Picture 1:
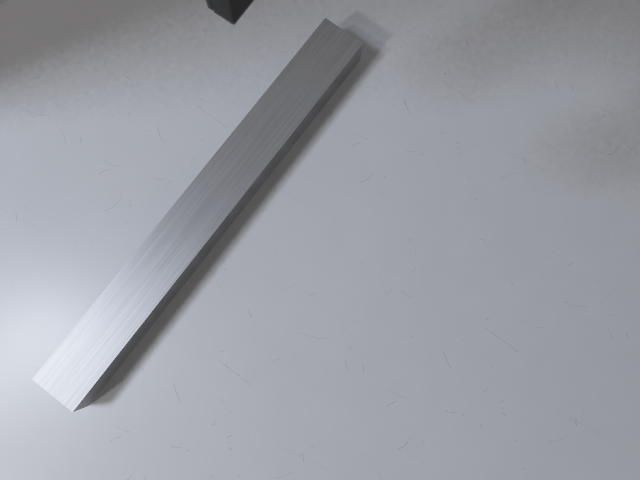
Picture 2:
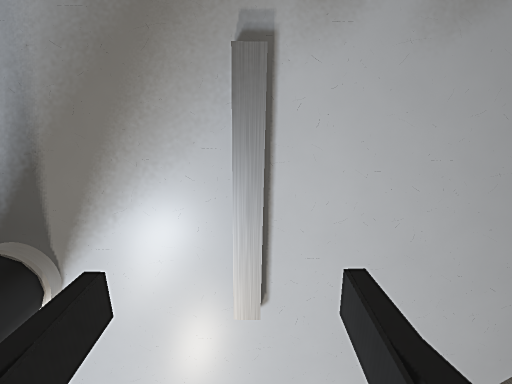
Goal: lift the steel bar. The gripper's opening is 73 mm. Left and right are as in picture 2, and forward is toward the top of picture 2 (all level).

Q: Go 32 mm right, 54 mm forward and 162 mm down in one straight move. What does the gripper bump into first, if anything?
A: Nothing
